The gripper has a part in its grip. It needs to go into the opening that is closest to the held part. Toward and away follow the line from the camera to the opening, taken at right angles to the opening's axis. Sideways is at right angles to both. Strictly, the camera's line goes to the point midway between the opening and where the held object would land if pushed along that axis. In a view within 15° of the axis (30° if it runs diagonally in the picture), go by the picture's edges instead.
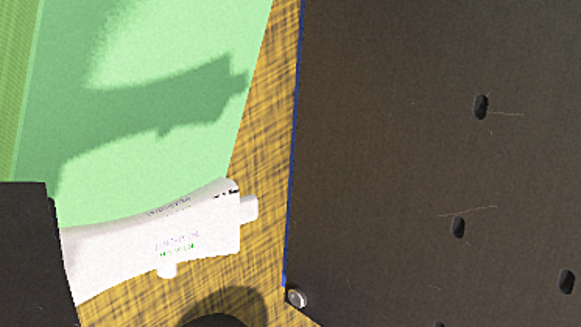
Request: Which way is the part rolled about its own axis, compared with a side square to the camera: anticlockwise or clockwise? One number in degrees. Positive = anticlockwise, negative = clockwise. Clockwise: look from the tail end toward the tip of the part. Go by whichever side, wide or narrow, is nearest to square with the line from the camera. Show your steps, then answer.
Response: Across its tip, its midline runs from [253, 193] to [253, 219]
Square to the camera, that would run from [248, 193] to [258, 219]
So it's rolled about 30° clockwise
=> -30
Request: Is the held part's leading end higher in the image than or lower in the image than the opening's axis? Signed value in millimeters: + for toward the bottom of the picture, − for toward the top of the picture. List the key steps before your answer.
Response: Tip at [253, 206], opening at [479, 106]
Gap along the axis ≈ 61.1 mm
Pushed straight in, it lands at [482, 99]
Its miss has a component of 5.4 px toward the top of the picture
Scale that way ≈ 5.18 px/mm
Offset = 5.4 / 5.18 = 1.0 mm
=> -1.0
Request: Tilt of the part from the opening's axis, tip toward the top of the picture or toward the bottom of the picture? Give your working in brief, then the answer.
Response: Tip at [253, 206]
30 mm back along its center line: [114, 251]
If it were straight, that would be at [114, 271]
The difference has a component of 18.0 px toward the top of the picture
At about 6.36 px/mm, that's 18.0 / 6.36 = 2.8 mm
Its tail end leans asin(2.8 / 30) = 5° that way, so its tip points toward the bottom of the picture
=> down
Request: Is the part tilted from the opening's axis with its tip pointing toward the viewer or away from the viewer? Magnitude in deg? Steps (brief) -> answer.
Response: Tip at [253, 206]
30 mm back along its center line: [114, 251]
If it were straight, that would be at [114, 271]
The difference has a component of 7.3 px toward the viewer
At about 2.79 px/mm, that's 7.3 / 2.79 = 2.6 mm
Its tail end leans asin(2.6 / 30) = 5° that way, so its tip points away from the viewer
=> away, 5°
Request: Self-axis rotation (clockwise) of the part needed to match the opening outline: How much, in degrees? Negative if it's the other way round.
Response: 11
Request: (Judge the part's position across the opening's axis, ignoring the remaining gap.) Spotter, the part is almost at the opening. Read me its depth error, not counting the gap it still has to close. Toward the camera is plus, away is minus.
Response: +1.4 mm
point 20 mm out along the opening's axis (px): [411, 138]
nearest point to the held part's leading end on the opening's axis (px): [252, 214]
